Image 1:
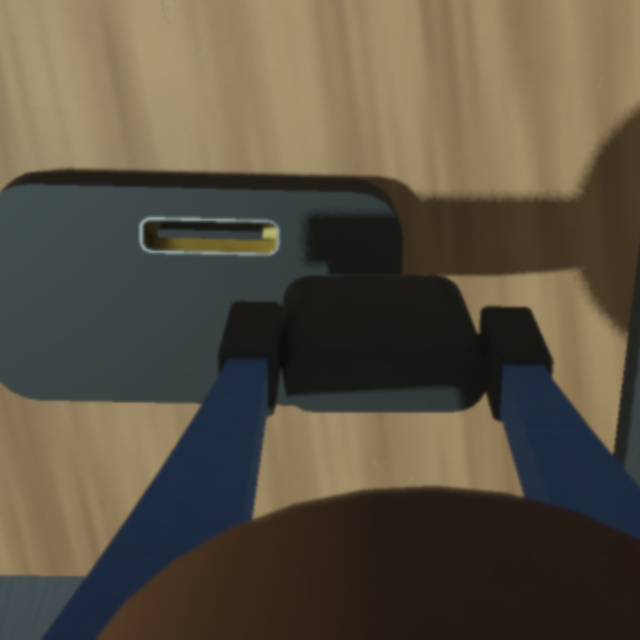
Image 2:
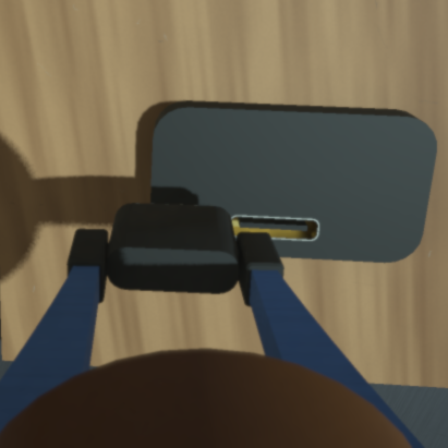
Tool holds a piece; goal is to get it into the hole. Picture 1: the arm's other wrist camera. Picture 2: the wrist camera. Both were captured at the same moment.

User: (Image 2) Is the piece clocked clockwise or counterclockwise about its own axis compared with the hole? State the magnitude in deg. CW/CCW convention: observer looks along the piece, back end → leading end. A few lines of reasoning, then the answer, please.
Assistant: Across its leading end, its midline runs from [129, 211] to [217, 214]
Matched to the hole, that would run from [129, 210] to [217, 215]
So it's rolled about 1° counterclockwise
Answer: counterclockwise, 1°
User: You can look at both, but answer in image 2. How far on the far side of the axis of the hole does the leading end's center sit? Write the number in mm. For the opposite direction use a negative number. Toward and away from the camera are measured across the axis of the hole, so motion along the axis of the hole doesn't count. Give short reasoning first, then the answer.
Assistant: Image 2: leading end at [173, 212], hole at [273, 228]
Image 1: leading end at [369, 288], hole at [209, 236]
Let g be the gap along the axis, d the offset away from image 2's camera, and s the offset to the right in image 2
s ≈ -25.7 mm
In image 2 it looks -12.1 mm out along the axis: 0.44 g + 0.88 d + 0.15 s = -12.1
In image 1 it looks 1.5 mm out along the axis: 0.37 g - 0.81 d + 0.45 s = 1.5
Solving: g = 7.1 mm, d = -12.9 mm
Answer: -12.9
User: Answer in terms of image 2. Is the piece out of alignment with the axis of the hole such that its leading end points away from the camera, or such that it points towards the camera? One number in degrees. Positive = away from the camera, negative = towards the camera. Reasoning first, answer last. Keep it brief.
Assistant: Leading end at [173, 212]
30 mm back along its center line: [172, 268]
If it were straight, that would be at [173, 268]
The difference has a component of 0.4 px towards the camera
At about 4.18 px/mm, that's 0.4 / 4.18 = 0.1 mm
Its back end leans asin(0.1 / 30) = 0° that way
Answer: 0
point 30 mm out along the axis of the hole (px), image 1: [189, 309]
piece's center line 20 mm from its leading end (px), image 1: [379, 342]
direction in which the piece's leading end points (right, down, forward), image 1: [-0.03, -0.26, 0.96]
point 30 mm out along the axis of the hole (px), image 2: [295, 283]
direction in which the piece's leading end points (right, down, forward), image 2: [0.07, -0.26, 0.96]
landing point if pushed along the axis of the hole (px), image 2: [173, 202]
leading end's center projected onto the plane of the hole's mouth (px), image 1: [367, 271]
